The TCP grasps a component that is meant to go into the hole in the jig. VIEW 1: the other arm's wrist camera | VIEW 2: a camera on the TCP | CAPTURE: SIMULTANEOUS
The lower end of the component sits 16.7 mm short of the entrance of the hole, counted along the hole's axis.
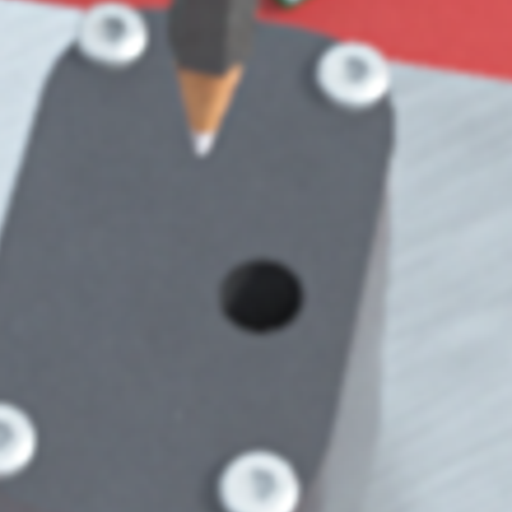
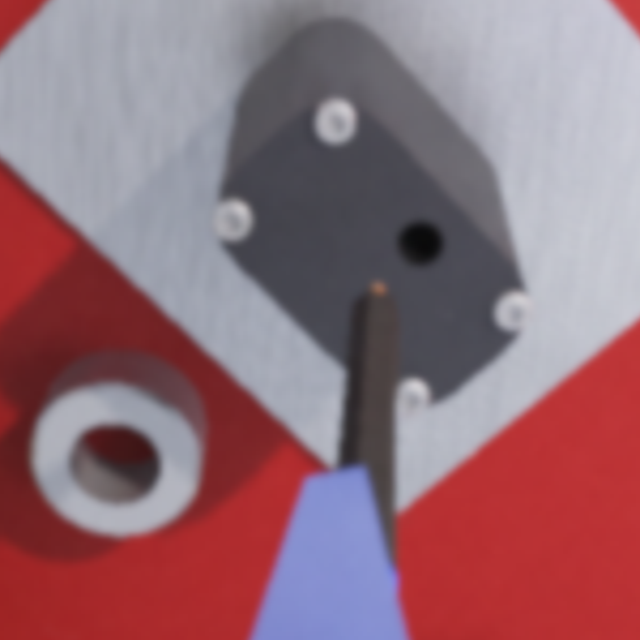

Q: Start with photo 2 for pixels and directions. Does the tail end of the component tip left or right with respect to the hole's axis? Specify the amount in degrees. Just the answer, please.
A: Left, 1 deg
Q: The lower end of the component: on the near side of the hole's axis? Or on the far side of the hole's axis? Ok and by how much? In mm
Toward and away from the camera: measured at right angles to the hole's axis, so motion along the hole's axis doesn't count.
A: Far side, 0.3 mm
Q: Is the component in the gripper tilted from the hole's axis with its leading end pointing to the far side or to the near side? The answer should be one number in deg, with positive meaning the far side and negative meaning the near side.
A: 7
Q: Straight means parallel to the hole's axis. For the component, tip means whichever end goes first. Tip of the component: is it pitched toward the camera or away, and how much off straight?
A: Away, 7°
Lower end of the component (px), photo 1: (200,150)
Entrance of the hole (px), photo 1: (261,296)
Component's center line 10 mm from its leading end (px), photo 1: (206,81)
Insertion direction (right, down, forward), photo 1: [0.03, 0.56, 0.83]
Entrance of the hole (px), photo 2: (420,243)
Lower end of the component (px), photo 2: (376,286)
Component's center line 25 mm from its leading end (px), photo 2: (374,330)
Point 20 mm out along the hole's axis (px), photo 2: (425,287)
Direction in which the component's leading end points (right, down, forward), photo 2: [0.03, -0.42, 0.90]
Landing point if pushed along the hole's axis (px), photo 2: (375,249)
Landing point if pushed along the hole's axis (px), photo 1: (205,243)
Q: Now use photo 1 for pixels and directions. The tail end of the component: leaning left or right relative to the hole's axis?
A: Right
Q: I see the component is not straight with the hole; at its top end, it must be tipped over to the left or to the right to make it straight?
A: It must be tipped to the left.
